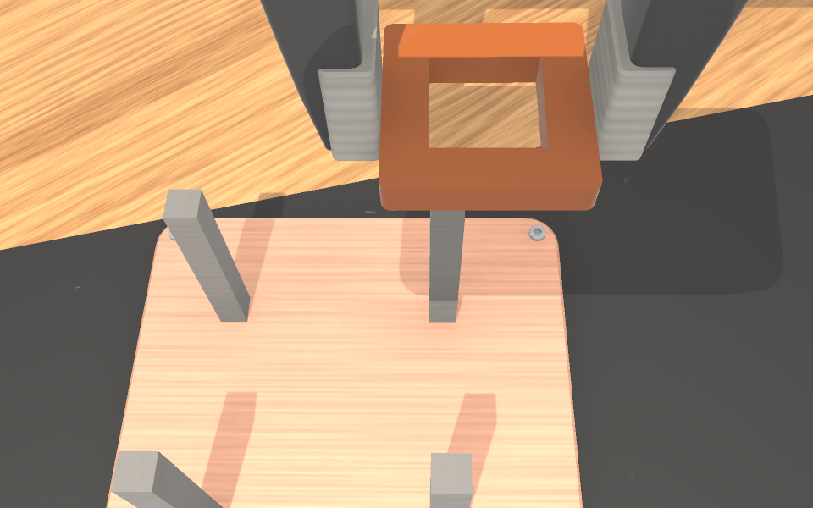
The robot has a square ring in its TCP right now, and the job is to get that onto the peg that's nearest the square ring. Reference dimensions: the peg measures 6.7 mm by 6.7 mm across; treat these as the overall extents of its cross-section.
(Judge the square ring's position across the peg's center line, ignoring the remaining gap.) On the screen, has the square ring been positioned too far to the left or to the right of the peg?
It has been positioned too far to the right.
